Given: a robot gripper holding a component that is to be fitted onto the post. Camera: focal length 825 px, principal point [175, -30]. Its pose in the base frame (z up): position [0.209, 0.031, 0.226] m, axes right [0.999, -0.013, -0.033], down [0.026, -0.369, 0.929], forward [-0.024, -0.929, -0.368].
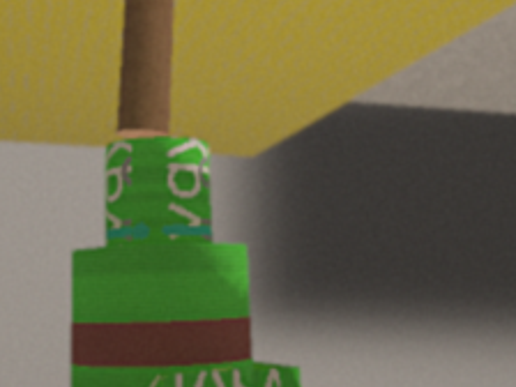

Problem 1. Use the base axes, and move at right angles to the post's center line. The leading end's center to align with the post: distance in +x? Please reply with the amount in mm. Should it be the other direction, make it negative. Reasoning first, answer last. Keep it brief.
Move right ≈ -2.4 mm, along [1.00, -0.05, 0.00]
Move away from the camera ≈ 30.0 mm, along [-0.05, -1.00, 0.00]
x: -2.4 × 1.0 + 30.0 × -0.05 = -3.9 mm
So: -3.9

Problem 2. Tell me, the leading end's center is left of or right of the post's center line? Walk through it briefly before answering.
Leading end at [157, 145], post at [142, 134]
Gap along the axis ≈ 6.9 mm
Pushed straight on, it lands at [159, 99]
Its miss has a component of 14.4 px right
Scale that way ≈ 5.89 px/mm
Offset = 14.4 / 5.89 = 2.4 mm
So: Right

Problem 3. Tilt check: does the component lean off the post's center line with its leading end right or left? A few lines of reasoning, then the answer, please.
Leading end at [157, 145]
30 mm back along its center line: [161, 366]
If it were straight, that would be at [148, 366]
The difference has a component of 13.6 px right
At about 7.32 px/mm, that's 13.6 / 7.32 = 1.9 mm
Its back end leans asin(1.9 / 30) = 4° that way, so its leading end points left
So: Left

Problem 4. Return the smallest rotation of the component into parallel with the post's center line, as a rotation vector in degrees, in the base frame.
[0, -4, 0]

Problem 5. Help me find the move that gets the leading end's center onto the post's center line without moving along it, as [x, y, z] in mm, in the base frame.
[-3.9, -29.8, 0.0]
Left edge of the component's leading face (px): [105, 146]
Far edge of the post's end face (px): [142, 139]
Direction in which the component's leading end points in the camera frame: [-0.03, -0.93, 0.36]
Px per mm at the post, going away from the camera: 1.0
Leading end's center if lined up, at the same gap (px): [141, 172]
